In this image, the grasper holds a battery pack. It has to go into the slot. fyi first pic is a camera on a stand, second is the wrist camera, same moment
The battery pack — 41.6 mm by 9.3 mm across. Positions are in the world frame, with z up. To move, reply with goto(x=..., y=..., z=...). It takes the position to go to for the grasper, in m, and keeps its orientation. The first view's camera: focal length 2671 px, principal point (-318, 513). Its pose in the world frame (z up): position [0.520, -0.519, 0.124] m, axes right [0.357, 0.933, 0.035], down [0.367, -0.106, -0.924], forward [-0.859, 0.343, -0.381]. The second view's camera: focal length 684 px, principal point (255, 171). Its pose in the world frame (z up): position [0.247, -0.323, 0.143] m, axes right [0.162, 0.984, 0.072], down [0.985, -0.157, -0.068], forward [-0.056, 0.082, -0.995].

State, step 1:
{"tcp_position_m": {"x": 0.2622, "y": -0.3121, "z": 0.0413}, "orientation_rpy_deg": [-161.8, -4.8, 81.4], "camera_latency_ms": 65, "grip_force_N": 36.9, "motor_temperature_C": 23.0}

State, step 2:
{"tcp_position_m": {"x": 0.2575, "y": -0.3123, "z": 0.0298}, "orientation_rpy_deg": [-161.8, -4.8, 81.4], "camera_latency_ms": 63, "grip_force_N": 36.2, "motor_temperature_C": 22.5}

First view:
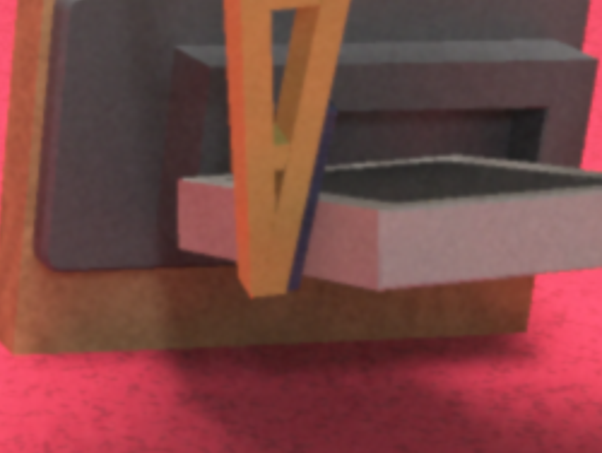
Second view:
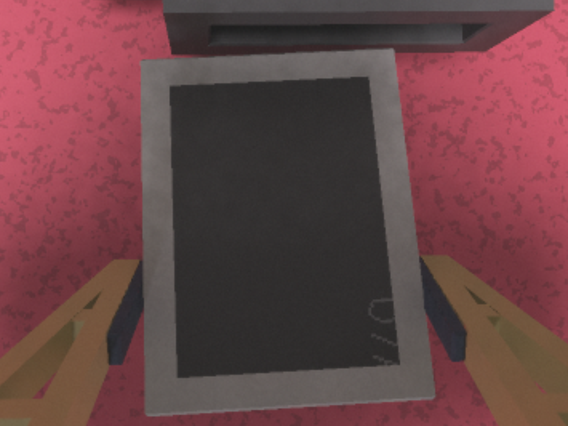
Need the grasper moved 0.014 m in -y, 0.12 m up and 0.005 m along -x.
goto(x=0.2525, y=-0.3263, z=0.1498)
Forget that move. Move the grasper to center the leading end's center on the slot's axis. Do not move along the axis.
goto(x=0.2592, y=-0.2998, z=0.0350)
